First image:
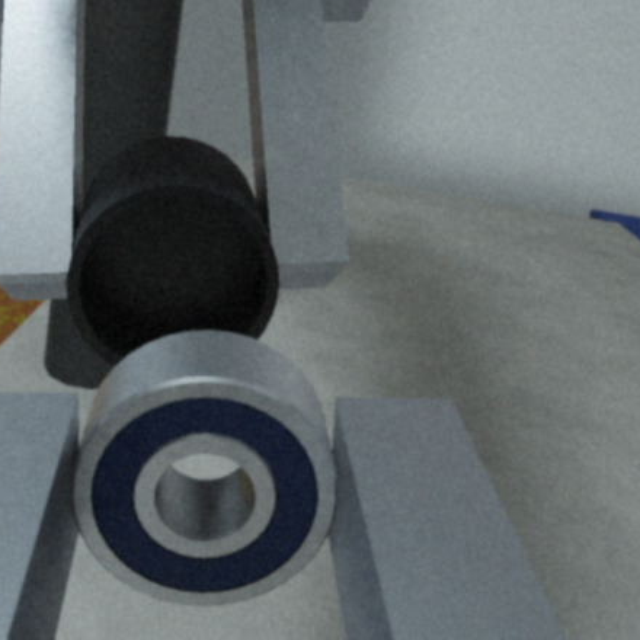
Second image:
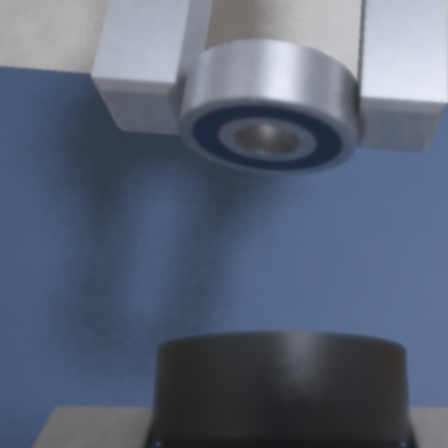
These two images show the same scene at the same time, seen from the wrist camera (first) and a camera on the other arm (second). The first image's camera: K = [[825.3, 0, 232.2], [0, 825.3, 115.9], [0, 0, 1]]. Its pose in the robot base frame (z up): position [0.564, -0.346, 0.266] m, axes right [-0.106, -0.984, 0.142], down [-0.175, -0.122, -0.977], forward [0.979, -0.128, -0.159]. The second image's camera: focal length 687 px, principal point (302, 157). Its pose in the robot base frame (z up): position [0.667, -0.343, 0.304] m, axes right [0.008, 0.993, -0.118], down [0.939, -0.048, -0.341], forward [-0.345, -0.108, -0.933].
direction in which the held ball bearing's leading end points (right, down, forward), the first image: [-0.02, -0.24, 0.97]
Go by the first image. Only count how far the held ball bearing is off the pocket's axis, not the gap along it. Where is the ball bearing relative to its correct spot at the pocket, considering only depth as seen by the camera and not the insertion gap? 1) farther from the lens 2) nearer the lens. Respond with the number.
1
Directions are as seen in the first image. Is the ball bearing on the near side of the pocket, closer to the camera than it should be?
No
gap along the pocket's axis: 26.5 mm
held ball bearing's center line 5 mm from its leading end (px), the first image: (205, 475)
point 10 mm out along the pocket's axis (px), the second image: (283, 261)
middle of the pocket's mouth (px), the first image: (174, 286)
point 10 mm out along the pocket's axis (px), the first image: (176, 325)
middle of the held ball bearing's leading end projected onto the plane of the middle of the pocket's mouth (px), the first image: (192, 308)
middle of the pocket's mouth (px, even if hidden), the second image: (282, 352)
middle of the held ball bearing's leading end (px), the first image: (206, 439)
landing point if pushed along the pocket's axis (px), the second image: (262, 355)
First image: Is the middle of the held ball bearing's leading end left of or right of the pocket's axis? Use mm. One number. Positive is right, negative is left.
2.0
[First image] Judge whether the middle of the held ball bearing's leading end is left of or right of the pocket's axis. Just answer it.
right
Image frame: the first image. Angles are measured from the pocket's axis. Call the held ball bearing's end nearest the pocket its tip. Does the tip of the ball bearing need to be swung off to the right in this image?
No.
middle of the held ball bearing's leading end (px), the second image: (267, 140)
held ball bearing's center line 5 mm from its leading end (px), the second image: (271, 106)
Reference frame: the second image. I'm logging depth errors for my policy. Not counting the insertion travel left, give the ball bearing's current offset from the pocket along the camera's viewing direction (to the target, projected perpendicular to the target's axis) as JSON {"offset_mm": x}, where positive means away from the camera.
{"offset_mm": 3.2}
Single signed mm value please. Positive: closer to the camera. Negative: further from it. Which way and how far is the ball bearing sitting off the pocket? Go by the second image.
-3.2
